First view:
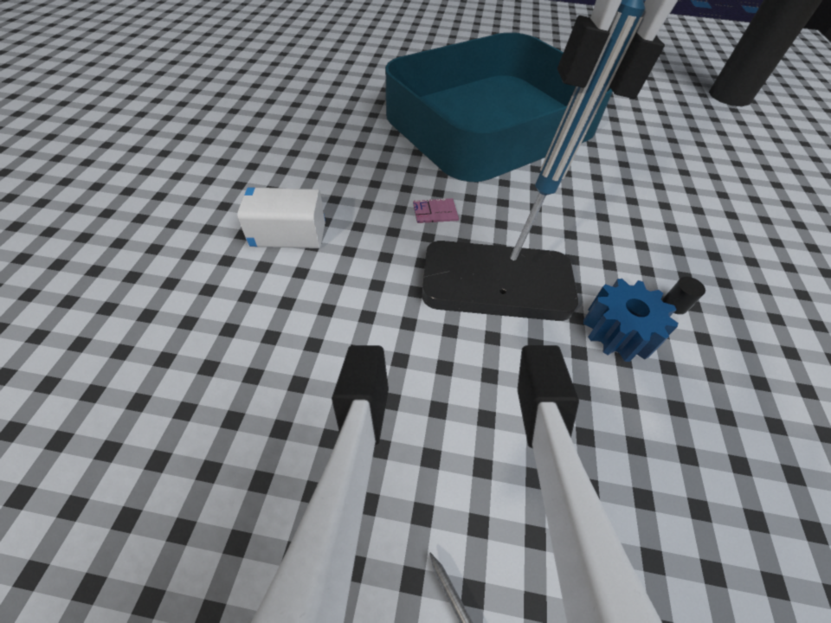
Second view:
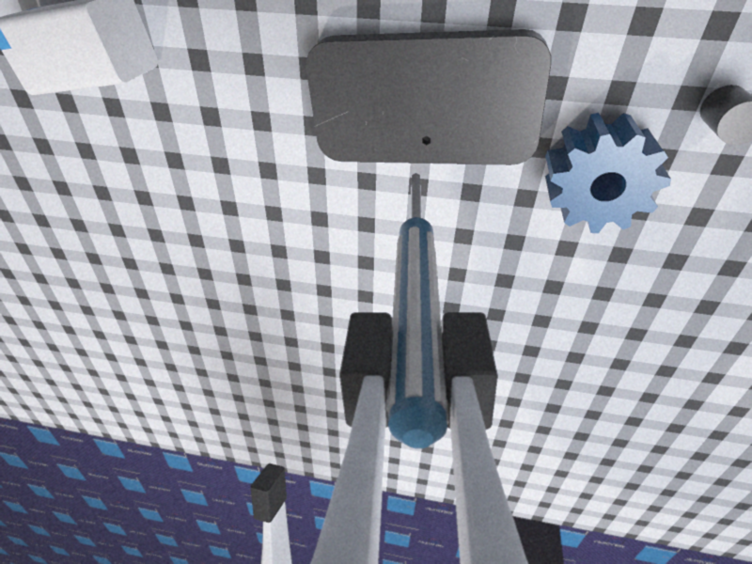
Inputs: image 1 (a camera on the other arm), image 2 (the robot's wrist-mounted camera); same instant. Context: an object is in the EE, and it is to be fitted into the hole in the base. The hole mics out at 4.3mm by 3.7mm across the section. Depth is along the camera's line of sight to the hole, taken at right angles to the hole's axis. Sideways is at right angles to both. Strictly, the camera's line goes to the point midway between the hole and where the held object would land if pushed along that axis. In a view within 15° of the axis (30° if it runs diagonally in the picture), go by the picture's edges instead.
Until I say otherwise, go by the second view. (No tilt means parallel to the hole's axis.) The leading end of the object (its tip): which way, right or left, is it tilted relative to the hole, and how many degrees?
Left, 5°
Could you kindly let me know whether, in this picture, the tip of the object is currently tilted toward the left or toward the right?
The tip is tilted toward the left.
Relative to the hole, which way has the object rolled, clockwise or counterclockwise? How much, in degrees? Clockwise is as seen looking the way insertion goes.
Hard to tell from this view: probably between 6 degrees clockwise and 23 degrees counterclockwise. A closer look or another angle would help.
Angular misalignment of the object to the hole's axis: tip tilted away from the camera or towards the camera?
Away
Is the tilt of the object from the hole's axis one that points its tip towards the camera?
No
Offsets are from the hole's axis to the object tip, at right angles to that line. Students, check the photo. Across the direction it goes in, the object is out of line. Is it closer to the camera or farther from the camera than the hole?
Farther
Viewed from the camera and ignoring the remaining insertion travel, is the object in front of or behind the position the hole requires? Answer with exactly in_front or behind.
behind
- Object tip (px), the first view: (513, 258)
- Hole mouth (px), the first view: (502, 291)
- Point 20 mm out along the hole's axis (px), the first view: (510, 270)
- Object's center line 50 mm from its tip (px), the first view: (549, 179)
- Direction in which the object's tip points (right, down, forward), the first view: [-0.17, 0.65, 0.74]
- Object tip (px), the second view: (415, 176)
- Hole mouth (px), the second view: (426, 140)
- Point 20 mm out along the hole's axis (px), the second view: (421, 160)
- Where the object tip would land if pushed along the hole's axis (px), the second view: (424, 144)
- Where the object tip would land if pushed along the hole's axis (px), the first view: (501, 293)
